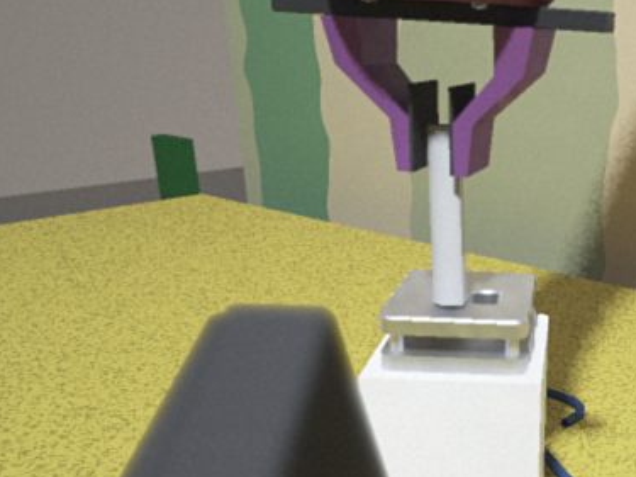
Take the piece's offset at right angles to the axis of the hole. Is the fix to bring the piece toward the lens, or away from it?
Away from the lens, 7 mm.
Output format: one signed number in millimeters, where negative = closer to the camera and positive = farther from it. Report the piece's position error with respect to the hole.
-7
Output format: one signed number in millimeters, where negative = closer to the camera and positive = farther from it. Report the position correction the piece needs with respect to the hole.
7
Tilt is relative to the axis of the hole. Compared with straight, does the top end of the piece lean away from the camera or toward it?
away
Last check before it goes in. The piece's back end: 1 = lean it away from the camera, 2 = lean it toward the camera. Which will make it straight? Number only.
2
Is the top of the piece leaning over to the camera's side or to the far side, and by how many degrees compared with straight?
To the far side, 7 degrees.
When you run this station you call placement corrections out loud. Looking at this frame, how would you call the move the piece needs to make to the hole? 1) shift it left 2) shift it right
2
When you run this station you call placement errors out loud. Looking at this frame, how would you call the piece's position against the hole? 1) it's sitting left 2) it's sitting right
1
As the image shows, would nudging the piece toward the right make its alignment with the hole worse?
No
